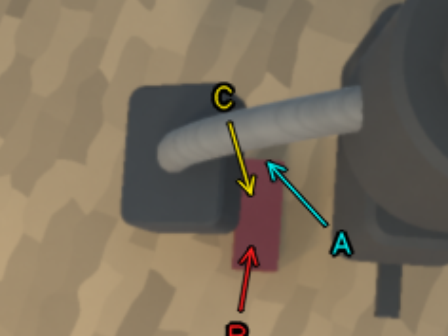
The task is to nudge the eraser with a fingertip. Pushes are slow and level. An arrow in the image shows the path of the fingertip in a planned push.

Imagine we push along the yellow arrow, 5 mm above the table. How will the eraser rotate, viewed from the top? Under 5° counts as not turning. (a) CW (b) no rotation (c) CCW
b
